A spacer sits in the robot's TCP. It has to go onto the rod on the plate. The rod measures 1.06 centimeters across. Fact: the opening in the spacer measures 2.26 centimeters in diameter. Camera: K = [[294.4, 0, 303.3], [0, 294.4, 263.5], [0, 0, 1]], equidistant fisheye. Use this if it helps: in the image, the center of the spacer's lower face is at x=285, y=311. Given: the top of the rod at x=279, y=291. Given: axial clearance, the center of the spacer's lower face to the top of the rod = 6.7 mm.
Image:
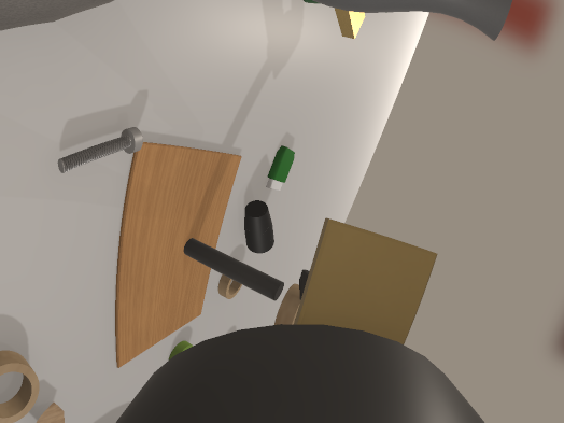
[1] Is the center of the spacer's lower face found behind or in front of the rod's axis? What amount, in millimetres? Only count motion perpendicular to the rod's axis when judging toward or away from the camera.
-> Hard to tell from this view: probably between 6.0 mm in front and 5.0 mm behind. A closer look or another angle would help.

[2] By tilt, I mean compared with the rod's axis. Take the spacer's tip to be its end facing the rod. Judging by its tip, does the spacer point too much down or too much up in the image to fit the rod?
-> down

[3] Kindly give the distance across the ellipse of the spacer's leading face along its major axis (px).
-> 59

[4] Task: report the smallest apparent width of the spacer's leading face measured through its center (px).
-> 13

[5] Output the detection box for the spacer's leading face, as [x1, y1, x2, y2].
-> [272, 283, 296, 338]

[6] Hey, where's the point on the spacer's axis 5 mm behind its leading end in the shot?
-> x=294, y=314

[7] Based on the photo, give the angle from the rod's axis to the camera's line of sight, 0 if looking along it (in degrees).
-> 77.2

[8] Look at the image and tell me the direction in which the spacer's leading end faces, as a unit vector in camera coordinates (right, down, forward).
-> [-0.93, -0.31, 0.21]

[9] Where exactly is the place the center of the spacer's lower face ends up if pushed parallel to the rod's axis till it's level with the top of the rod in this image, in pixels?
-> x=274, y=305

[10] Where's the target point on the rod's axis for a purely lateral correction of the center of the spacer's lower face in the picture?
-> x=290, y=297
